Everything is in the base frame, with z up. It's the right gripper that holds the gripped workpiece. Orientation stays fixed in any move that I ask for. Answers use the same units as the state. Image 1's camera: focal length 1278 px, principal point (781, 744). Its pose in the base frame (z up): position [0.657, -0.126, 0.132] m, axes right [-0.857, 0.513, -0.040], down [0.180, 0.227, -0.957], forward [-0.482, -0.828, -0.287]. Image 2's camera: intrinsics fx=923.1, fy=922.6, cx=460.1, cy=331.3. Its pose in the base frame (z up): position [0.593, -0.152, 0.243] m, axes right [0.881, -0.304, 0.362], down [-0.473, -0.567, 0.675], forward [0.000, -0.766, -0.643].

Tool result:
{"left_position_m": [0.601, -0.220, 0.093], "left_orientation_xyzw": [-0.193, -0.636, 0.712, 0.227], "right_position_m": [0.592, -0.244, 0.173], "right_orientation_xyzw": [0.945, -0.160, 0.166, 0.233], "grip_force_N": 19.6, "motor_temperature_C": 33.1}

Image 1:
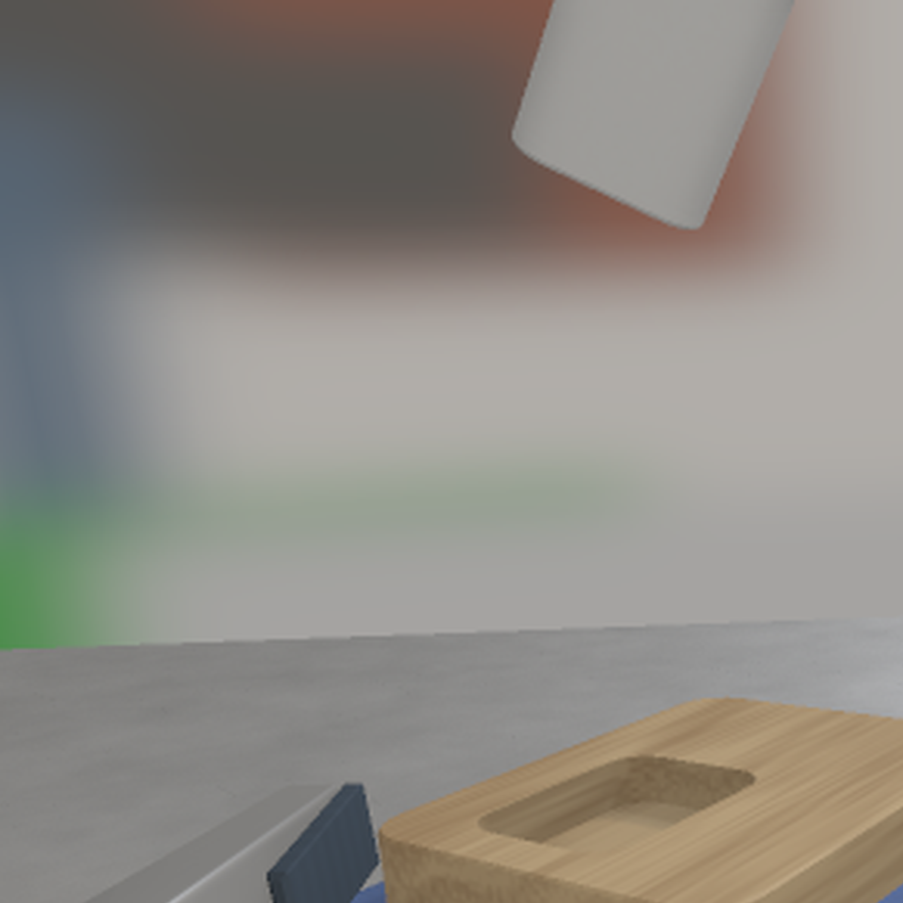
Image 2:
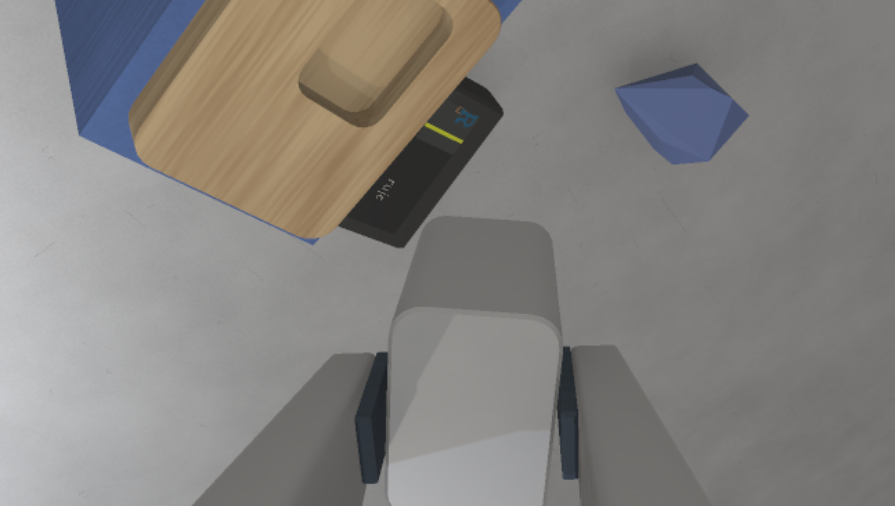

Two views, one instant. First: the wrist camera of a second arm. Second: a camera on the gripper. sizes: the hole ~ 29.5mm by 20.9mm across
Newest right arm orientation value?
[0.945, -0.160, 0.166, 0.233]

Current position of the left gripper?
[0.601, -0.220, 0.093]

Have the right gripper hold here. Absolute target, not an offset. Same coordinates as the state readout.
[0.592, -0.244, 0.173]

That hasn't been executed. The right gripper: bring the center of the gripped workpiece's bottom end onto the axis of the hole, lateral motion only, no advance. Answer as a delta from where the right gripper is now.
[0.007, 0.004, 0.000]
